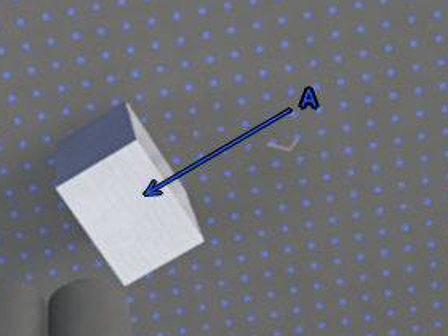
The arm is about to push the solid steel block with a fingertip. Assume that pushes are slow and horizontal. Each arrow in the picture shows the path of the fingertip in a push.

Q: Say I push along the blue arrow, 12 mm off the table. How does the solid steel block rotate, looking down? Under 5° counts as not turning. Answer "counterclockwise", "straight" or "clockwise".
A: clockwise
